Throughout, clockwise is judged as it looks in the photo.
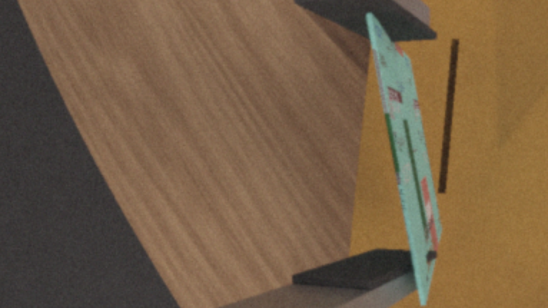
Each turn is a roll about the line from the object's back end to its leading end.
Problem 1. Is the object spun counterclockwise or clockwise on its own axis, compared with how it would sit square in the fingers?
Counterclockwise

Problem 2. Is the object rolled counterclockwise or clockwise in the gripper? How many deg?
Counterclockwise, 10.4°

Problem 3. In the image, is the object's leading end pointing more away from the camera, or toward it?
Away
